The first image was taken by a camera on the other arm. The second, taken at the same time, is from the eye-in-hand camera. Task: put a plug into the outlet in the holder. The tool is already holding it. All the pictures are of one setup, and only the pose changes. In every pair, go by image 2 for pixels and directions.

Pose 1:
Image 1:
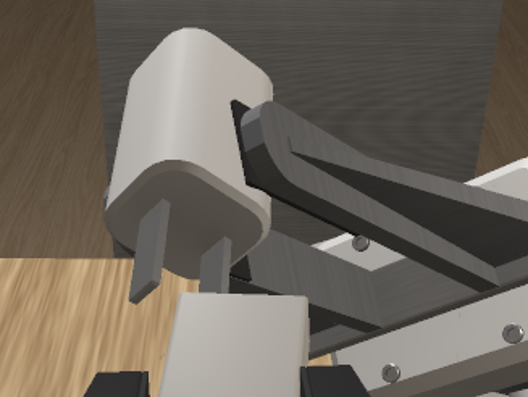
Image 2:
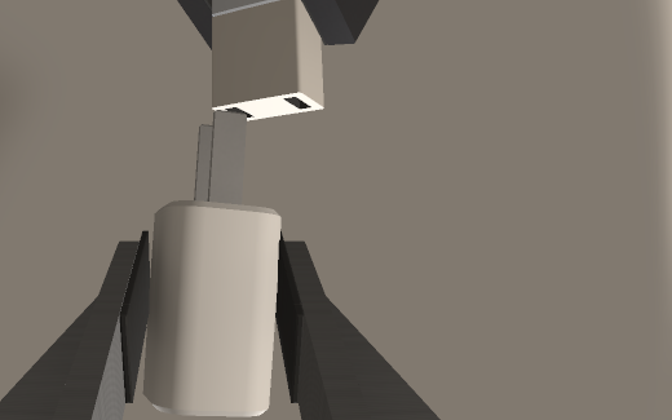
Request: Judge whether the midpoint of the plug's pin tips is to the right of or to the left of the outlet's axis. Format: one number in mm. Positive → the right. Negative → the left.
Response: -9.1

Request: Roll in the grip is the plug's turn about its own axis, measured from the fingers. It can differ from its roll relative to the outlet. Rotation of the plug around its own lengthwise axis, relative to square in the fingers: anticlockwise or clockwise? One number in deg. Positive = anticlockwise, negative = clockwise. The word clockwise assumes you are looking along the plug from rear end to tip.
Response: -14

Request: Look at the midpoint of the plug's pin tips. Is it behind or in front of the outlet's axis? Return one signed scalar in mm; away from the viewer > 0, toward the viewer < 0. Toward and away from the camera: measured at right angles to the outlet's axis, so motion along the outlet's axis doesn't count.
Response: 5.3
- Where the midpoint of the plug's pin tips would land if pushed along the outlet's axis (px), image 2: [222, 116]

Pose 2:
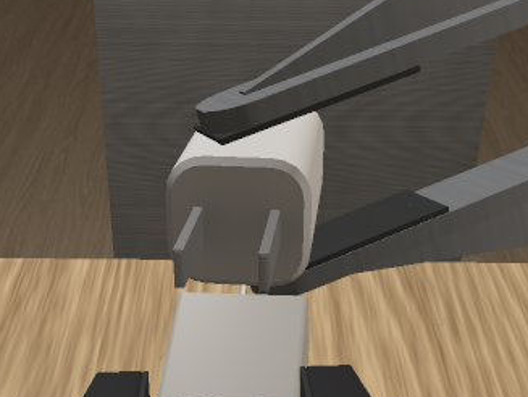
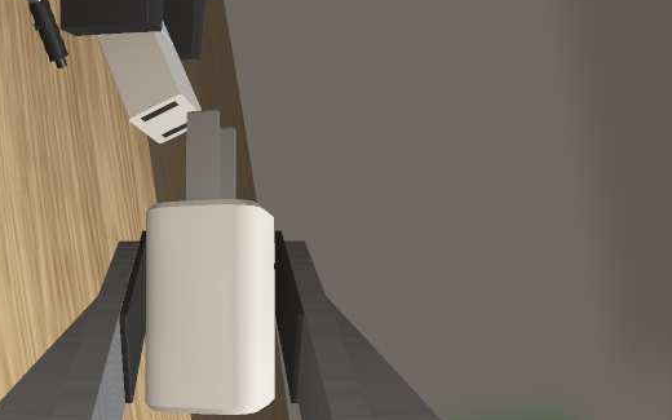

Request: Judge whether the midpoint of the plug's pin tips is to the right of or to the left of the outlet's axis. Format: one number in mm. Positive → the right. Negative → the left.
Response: 8.0

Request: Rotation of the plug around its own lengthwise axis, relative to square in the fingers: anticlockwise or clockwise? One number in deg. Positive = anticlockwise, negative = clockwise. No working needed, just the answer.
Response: 16

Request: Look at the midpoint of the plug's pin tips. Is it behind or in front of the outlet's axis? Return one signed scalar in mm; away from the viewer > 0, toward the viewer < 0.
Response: 2.2
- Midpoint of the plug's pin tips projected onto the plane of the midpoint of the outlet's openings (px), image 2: [207, 109]

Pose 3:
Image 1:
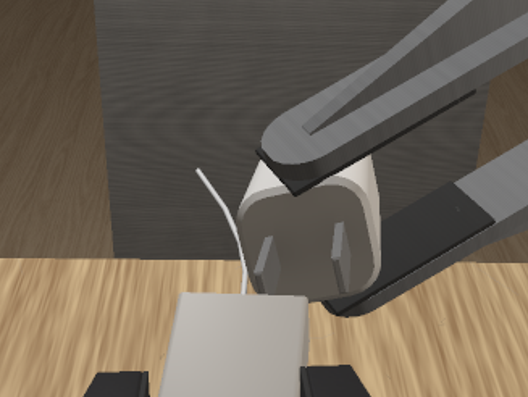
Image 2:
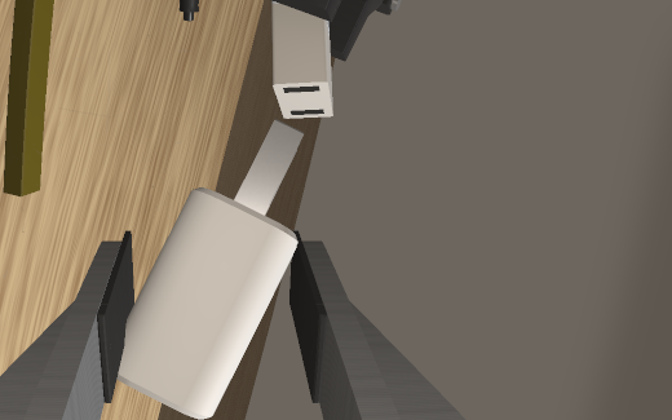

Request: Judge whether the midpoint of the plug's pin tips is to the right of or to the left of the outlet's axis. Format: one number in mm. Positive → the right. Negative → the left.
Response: -3.8

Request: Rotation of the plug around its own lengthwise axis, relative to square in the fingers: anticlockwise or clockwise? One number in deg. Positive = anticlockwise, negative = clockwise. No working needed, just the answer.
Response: 2

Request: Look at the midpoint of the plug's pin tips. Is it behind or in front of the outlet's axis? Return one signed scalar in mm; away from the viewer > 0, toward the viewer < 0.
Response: -7.3
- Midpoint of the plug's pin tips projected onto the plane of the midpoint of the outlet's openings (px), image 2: [286, 87]
